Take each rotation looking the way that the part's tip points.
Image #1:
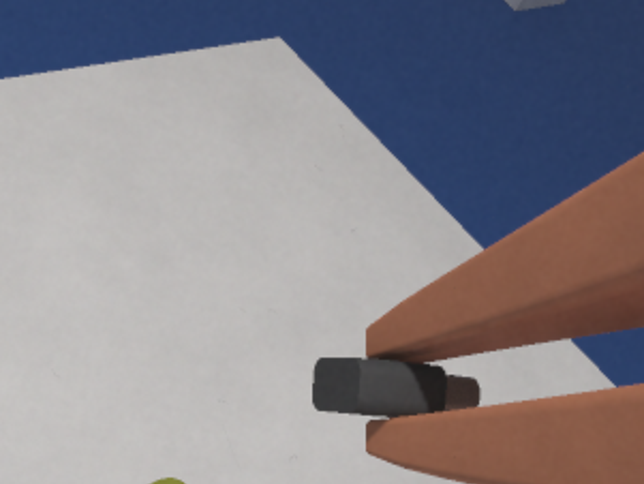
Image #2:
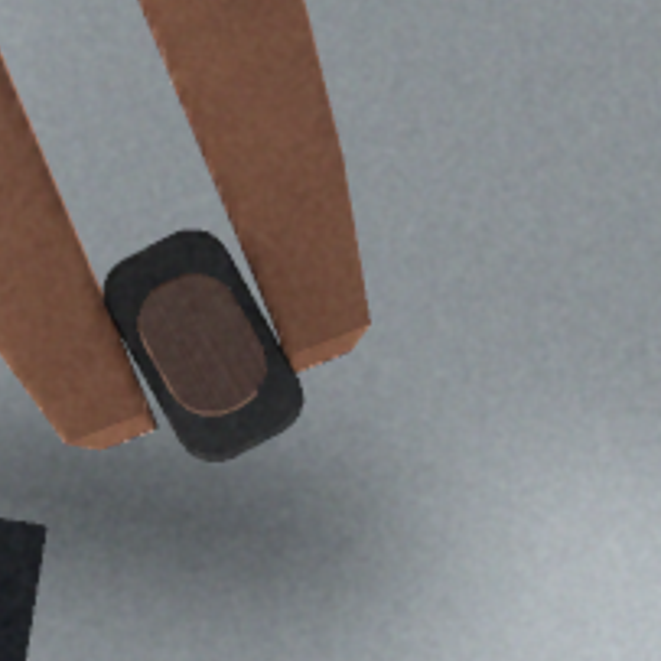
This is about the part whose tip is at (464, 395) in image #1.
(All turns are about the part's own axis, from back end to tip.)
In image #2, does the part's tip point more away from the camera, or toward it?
toward
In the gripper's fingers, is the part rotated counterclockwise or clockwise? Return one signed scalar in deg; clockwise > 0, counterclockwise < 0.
6
